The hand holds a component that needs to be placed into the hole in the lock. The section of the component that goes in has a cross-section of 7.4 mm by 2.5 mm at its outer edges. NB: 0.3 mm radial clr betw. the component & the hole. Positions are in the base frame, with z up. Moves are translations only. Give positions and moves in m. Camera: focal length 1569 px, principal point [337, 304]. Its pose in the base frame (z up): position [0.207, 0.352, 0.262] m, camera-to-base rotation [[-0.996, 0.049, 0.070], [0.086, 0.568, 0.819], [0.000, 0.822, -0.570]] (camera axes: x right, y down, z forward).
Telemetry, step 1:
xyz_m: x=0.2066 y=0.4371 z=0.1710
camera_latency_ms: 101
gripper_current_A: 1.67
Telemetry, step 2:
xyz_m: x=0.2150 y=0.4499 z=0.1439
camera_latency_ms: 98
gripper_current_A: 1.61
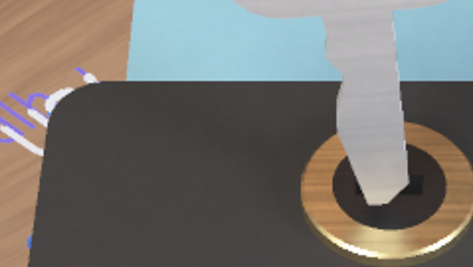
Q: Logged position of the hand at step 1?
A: x=0.2066 y=0.4371 z=0.1710
